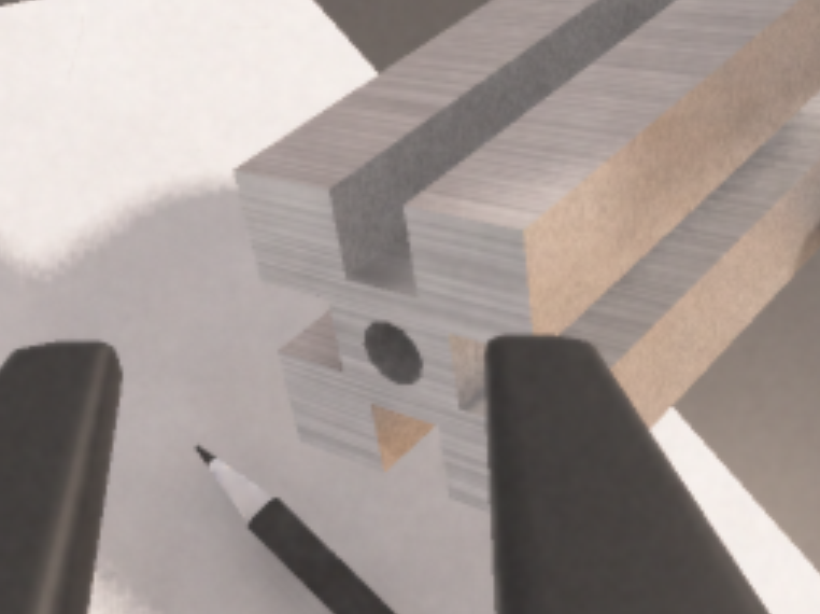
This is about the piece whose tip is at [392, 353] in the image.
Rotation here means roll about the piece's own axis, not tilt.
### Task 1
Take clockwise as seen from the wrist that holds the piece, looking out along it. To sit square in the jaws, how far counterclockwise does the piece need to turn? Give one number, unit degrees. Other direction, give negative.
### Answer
32
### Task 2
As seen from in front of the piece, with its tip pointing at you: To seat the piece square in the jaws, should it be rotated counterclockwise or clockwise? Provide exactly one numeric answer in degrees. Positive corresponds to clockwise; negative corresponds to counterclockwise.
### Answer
32
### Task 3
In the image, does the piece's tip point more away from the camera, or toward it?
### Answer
Toward
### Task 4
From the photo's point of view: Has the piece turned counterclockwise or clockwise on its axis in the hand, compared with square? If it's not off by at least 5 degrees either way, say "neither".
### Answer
Counterclockwise
